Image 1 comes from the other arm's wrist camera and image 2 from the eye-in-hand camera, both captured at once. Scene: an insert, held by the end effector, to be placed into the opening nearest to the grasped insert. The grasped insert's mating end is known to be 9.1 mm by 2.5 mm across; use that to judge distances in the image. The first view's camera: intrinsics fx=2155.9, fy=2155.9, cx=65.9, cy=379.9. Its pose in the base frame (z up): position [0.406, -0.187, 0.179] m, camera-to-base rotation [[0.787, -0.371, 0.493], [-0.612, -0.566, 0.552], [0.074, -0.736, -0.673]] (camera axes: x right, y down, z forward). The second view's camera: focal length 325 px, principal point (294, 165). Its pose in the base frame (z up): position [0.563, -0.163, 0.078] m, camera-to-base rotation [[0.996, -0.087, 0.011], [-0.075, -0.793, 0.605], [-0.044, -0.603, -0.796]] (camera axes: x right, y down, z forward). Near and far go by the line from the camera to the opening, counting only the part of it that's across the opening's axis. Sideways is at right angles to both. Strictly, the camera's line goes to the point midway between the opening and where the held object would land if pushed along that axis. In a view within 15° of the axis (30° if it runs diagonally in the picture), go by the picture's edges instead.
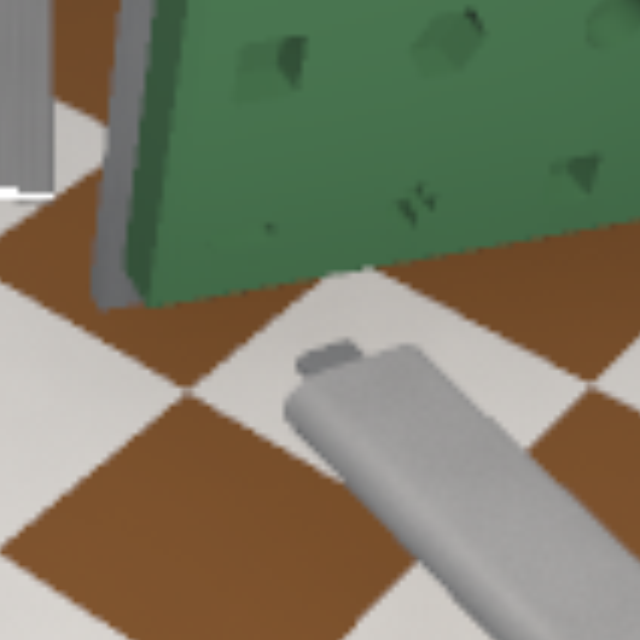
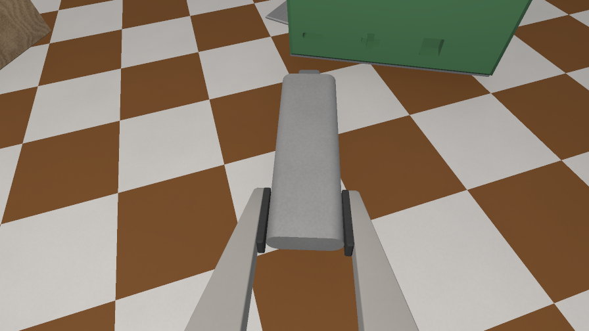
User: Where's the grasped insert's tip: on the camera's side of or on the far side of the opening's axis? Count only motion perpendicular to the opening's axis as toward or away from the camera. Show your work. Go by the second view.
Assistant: The second view: tip at (309, 72), opening at (312, 36)
The first view: tip at (321, 353), opening at (241, 237)
Let g be the gap along the axis, d the offset away from the second view's camera, and s the offset to the right in the second view
s ≈ 3.9 mm
In the second view it looks 13.9 mm out along the axis: 0.55 g + 0.84 d - 0.02 s = 13.9
In the first view it looks 0.5 mm across the axis (right is positive): -0.76 d + 0.65 s = 0.5
Solving: g = 21.3 mm, d = 2.7 mm
Answer: far side

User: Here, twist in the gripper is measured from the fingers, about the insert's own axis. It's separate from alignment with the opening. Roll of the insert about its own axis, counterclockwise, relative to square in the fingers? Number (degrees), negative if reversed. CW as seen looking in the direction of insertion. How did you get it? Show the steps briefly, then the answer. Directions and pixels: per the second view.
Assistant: Across its tip, its midline runs from (299, 72) to (319, 72)
Square in the fingers, that would run from (299, 72) to (319, 72)
So it's rolled about 0°
Answer: 0

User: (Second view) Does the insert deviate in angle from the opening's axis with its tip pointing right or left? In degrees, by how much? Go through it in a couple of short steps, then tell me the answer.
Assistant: Tip at (309, 72)
50 mm back along its center line: (306, 164)
If it were straight, that would be at (278, 162)
The difference has a component of 26.9 px right
At about 2.95 px/mm, that's 26.9 / 2.95 = 9.1 mm
Its back end leans asin(9.1 / 50) = 10° that way, so its tip points left
Answer: 10° left

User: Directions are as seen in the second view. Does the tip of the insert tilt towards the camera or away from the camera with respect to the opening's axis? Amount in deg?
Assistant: 4° away
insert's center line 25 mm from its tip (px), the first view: (438, 471)
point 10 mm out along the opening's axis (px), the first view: (270, 282)
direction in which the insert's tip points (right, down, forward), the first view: [-0.51, -0.60, 0.61]
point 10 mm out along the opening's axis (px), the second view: (308, 48)
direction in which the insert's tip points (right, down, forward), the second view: [0.04, -0.79, 0.61]
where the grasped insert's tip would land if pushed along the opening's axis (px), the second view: (318, 44)
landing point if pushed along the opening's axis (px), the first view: (257, 254)
